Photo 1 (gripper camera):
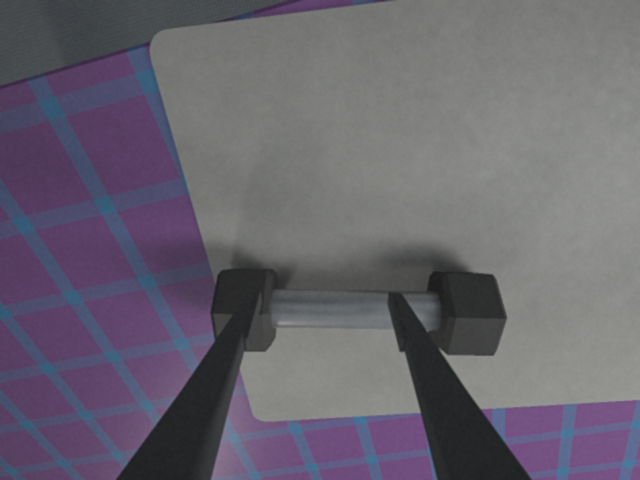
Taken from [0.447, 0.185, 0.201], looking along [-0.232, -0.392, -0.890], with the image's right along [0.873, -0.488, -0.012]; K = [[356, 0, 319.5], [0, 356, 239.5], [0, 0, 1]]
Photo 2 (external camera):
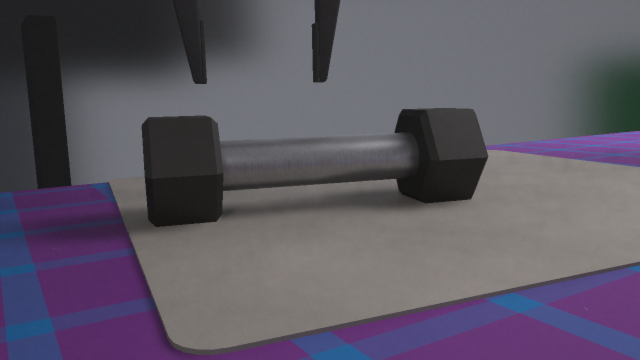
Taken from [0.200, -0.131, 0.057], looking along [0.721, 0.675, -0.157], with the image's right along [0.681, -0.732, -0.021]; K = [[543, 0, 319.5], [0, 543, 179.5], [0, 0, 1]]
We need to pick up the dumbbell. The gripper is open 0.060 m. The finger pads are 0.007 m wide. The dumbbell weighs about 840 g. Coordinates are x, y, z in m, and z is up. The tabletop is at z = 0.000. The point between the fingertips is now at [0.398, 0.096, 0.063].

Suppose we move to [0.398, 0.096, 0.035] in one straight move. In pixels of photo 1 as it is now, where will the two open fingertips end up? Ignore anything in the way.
[269, 266] and [379, 267]

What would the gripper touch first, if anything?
Nothing
